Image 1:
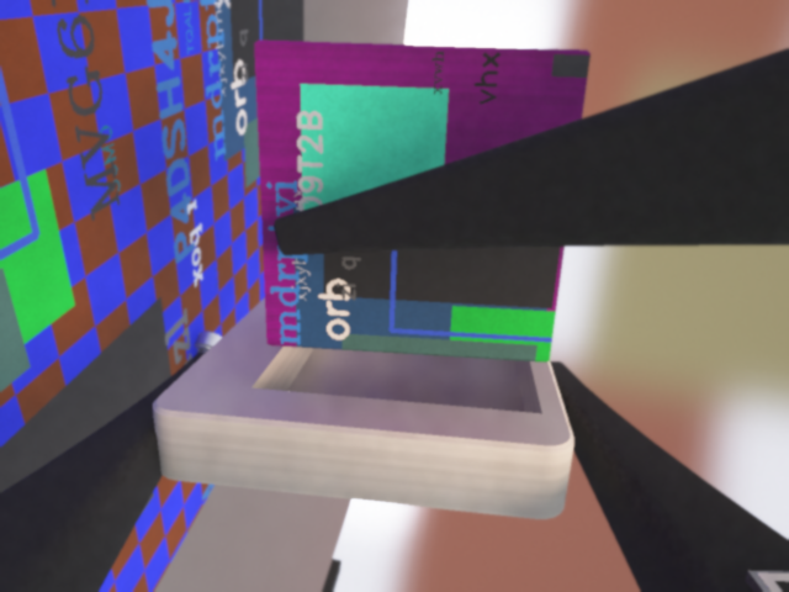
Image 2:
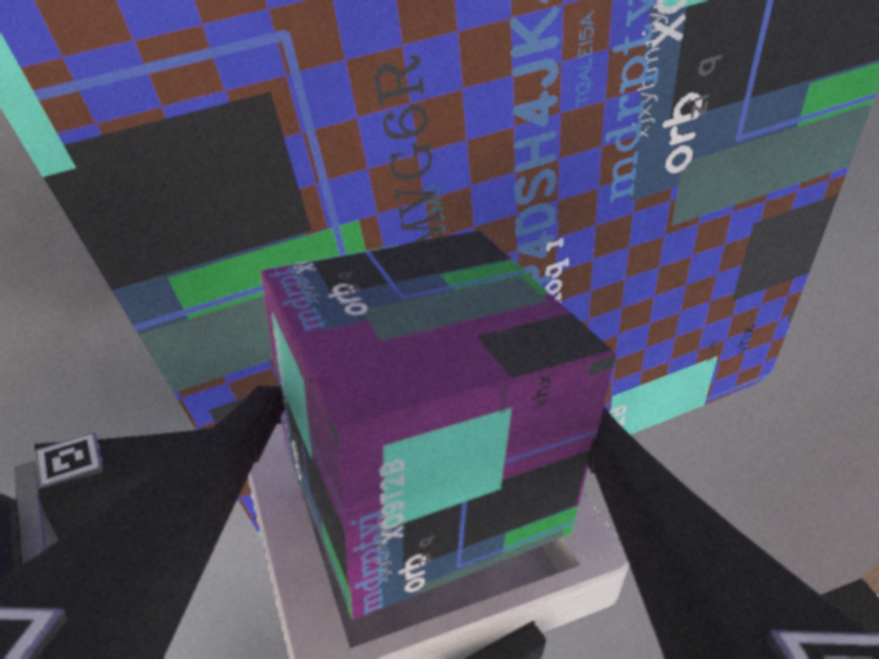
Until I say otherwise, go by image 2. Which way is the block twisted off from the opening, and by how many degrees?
Counterclockwise, 3°
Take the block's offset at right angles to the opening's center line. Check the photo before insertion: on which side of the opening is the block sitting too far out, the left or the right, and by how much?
The left, 2.0 mm
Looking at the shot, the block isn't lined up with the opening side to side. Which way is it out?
Left
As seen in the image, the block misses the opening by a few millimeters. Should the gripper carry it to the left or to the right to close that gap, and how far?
To the right, 2.0 mm
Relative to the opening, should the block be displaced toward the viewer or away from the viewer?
Away from the viewer
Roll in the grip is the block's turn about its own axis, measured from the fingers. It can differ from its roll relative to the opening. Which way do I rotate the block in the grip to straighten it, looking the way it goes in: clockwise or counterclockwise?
clockwise
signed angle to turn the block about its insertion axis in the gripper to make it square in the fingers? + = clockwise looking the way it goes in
+26°
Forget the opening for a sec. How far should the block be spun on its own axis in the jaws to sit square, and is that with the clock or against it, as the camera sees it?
26 degrees with the clock
